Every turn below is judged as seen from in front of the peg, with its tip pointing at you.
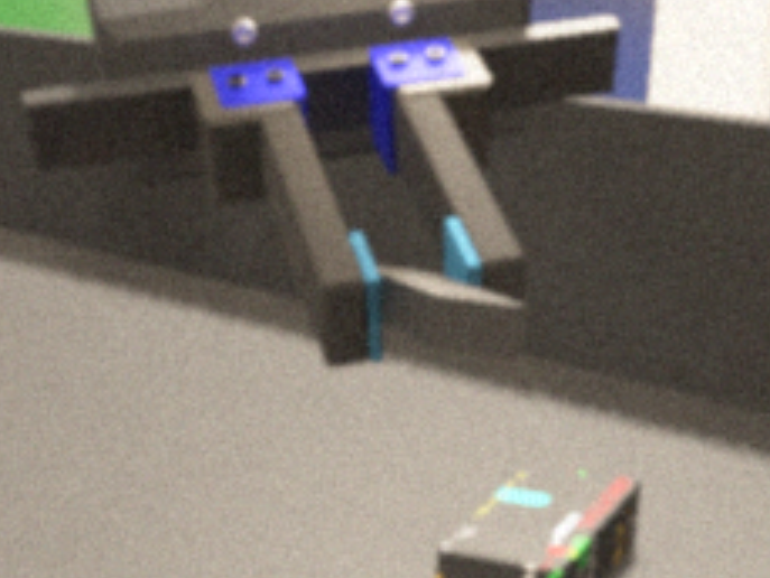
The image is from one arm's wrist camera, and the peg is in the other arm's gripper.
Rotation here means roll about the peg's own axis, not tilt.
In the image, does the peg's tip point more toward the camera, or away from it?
toward
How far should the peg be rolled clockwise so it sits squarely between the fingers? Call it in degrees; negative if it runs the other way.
-15
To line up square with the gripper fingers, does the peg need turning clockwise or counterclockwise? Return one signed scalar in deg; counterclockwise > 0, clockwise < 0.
15
